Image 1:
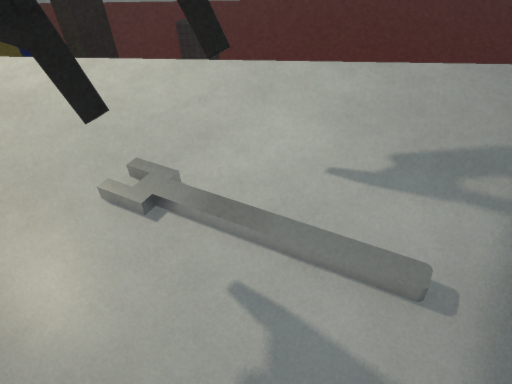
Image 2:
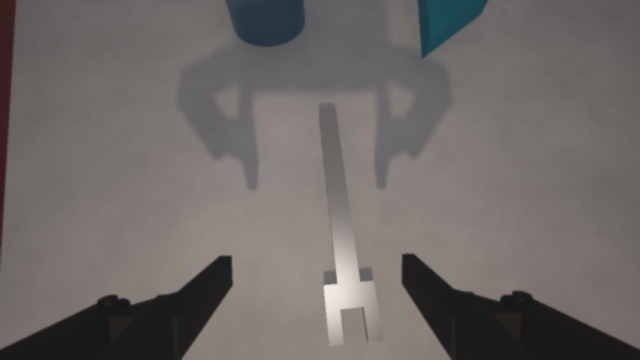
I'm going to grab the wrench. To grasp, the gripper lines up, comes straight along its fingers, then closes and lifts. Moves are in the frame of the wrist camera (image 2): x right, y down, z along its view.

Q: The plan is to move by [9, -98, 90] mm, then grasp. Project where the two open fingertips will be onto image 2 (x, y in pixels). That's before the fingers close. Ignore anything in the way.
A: [281, 98] and [378, 97]

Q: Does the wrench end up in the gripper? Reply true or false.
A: false
